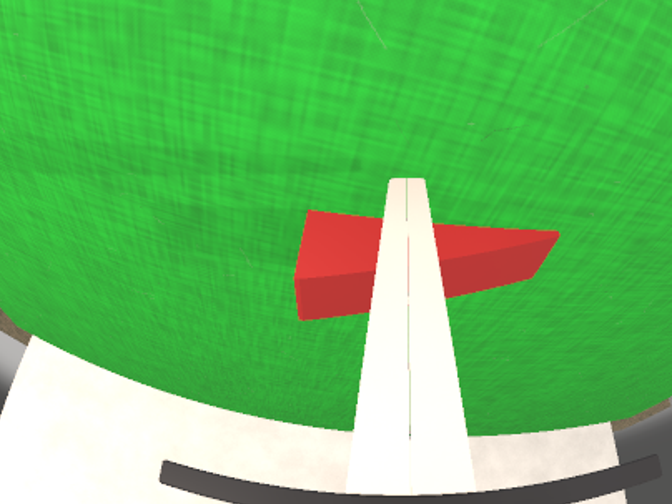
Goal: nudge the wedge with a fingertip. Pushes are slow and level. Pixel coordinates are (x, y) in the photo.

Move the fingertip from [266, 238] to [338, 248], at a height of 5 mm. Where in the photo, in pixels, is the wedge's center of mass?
[398, 266]

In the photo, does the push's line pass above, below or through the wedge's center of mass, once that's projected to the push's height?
Through it

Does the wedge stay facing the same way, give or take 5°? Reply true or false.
true
